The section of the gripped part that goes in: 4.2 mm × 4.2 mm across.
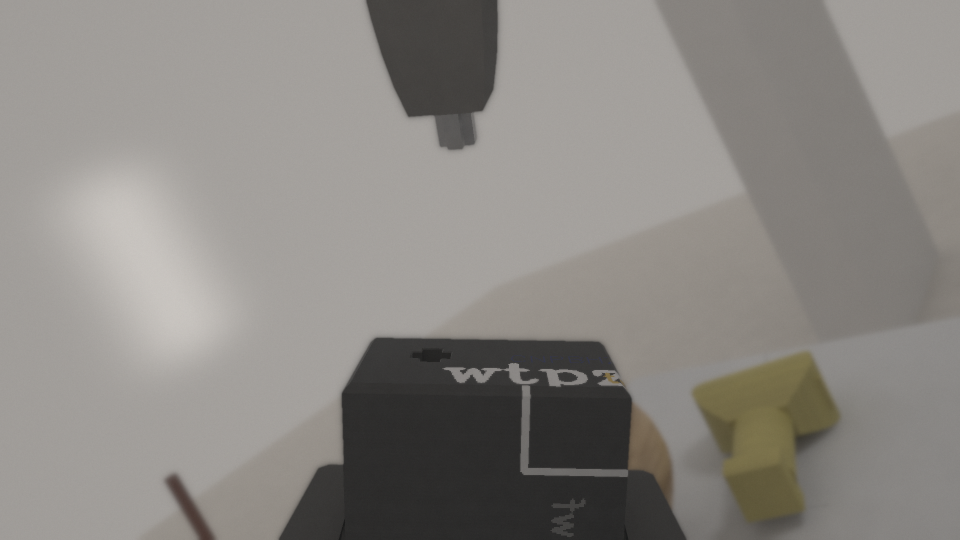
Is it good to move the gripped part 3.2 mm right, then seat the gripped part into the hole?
No. That move goes the wrong way. Swing the gripped part's back end 9° right and 18° away from the camera, pivoting on its tip. Twist it 10° counterclockwise, as seen from its back end. Shift the gripped part 3.2 mm left. Then slide it straight in.
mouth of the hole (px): (431, 354)
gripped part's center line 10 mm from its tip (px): (445, 55)
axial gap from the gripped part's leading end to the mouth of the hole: 25.5 mm
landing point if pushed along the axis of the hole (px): (457, 354)
